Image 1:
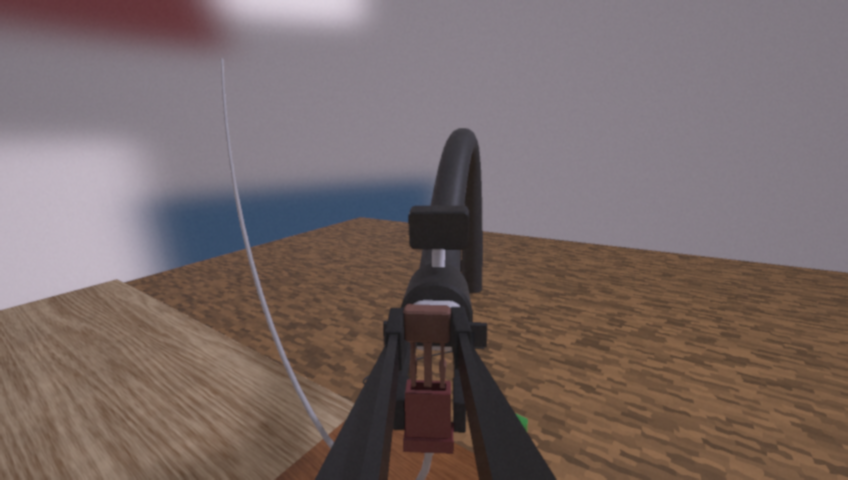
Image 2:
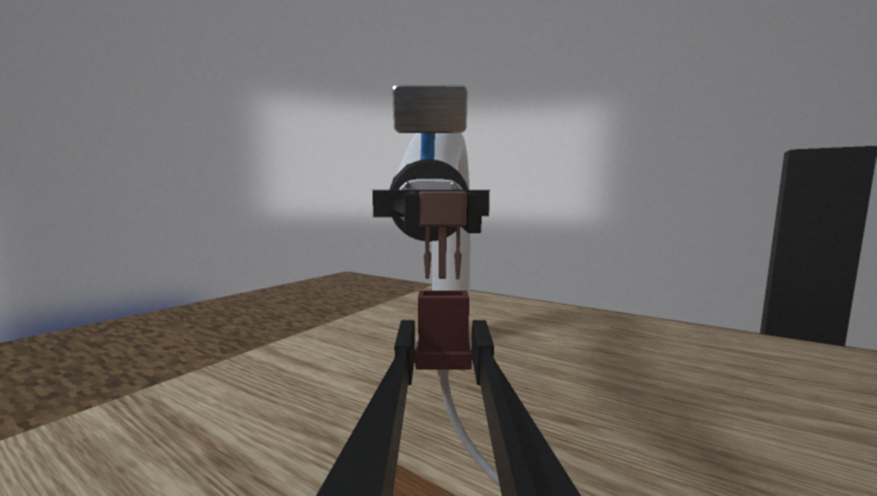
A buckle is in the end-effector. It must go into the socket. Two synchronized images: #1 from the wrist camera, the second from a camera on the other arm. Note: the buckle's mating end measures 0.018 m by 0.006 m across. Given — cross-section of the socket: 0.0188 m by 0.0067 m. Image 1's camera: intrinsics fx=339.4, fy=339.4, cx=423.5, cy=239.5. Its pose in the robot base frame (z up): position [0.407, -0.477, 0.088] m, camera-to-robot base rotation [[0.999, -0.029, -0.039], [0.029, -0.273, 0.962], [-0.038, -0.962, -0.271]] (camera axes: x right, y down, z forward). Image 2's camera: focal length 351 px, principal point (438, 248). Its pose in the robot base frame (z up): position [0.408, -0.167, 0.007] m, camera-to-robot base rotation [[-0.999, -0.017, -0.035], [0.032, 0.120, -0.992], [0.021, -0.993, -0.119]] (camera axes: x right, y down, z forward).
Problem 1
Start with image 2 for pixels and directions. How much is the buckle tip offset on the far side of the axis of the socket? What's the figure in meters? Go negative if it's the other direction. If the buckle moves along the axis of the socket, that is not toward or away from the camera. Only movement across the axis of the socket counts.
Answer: +0.0058

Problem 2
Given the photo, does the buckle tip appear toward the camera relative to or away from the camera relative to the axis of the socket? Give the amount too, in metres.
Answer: away, 0.0058 m

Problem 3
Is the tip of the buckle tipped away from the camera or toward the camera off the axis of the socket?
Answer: toward

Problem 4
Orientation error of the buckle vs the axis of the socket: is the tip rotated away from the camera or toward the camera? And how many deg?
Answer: toward, 2°

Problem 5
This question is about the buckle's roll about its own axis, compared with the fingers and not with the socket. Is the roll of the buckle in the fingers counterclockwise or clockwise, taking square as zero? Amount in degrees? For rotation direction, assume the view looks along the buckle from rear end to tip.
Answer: clockwise, 6°

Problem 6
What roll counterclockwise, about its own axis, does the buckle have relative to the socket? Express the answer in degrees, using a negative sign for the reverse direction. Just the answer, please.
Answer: -2
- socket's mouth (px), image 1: (428, 386)
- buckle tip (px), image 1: (428, 383)
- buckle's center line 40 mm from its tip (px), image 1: (427, 310)
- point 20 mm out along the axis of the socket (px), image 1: (427, 351)
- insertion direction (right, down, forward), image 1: [0.01, 0.98, 0.22]
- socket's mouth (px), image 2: (443, 293)
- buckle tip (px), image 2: (442, 277)
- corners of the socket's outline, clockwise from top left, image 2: (423, 291), (463, 291), (464, 295), (423, 295)
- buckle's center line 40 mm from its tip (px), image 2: (442, 193)
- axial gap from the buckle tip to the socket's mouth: 0.0060 m
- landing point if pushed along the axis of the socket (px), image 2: (442, 289)
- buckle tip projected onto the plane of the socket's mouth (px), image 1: (428, 393)
